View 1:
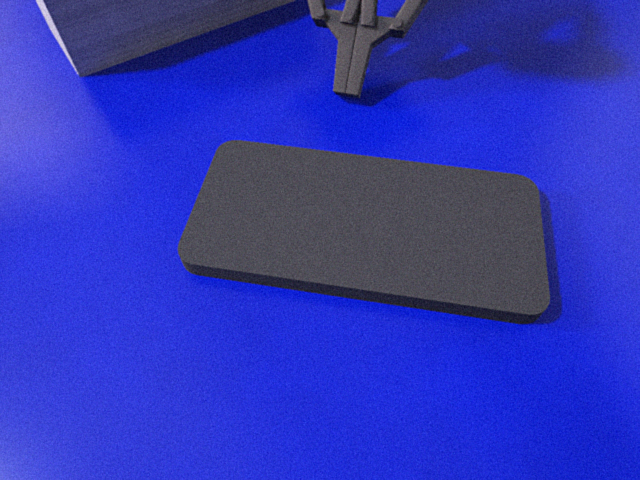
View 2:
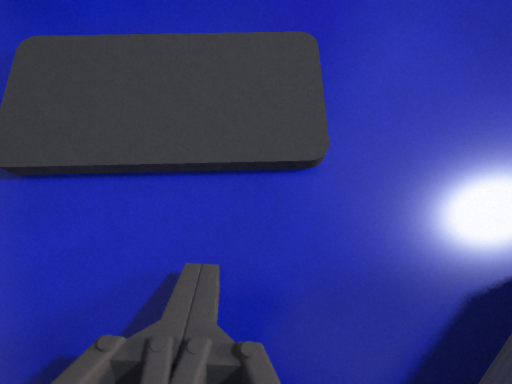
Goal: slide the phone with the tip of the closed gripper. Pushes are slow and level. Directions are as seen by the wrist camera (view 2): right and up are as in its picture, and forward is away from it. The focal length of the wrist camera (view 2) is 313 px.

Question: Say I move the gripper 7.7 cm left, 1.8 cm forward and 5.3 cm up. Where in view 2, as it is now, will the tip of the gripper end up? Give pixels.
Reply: (41, 148)

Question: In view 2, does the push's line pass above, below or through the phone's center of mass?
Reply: Below it

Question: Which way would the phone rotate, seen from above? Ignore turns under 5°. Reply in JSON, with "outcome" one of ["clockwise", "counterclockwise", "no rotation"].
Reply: {"outcome": "clockwise"}

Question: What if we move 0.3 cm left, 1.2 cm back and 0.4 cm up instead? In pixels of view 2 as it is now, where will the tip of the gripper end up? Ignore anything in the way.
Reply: (189, 271)

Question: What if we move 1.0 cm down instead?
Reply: (202, 300)
